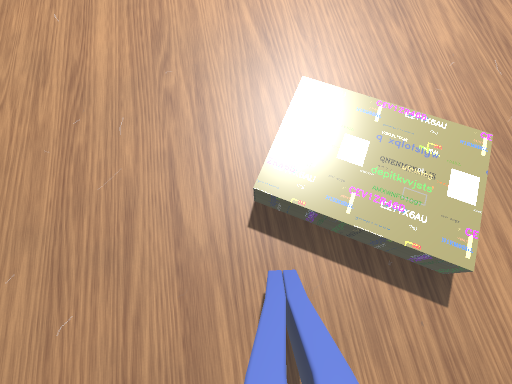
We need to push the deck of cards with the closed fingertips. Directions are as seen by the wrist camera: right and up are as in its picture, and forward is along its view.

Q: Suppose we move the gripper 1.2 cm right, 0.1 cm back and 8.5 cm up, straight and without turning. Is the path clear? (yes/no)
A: no

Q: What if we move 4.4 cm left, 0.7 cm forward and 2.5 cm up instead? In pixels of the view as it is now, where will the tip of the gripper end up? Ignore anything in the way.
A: (189, 228)
